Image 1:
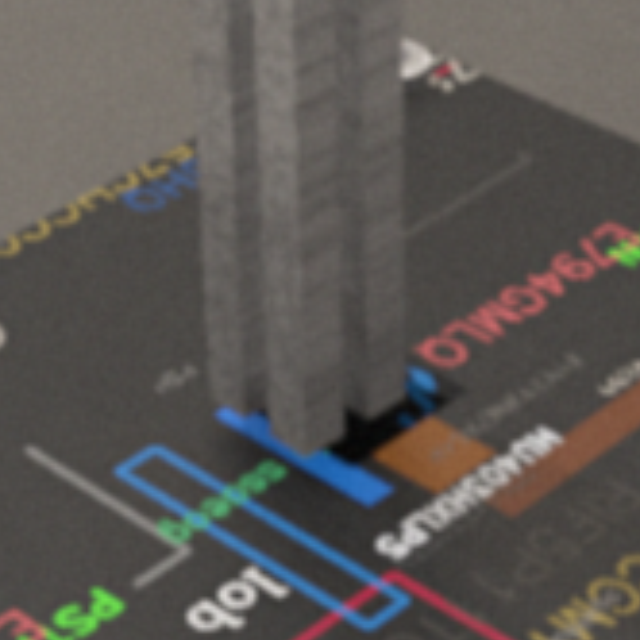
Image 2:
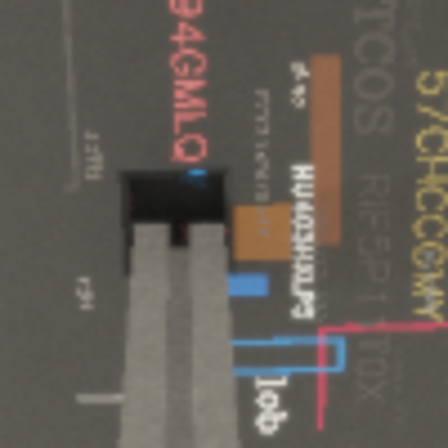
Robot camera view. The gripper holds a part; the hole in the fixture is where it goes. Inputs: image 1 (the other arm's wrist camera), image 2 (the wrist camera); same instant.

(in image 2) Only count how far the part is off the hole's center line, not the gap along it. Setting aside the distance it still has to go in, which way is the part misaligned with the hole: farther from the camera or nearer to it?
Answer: Farther

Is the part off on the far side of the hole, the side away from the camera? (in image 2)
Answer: Yes

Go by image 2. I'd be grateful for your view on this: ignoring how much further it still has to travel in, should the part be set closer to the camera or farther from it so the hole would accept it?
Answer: closer
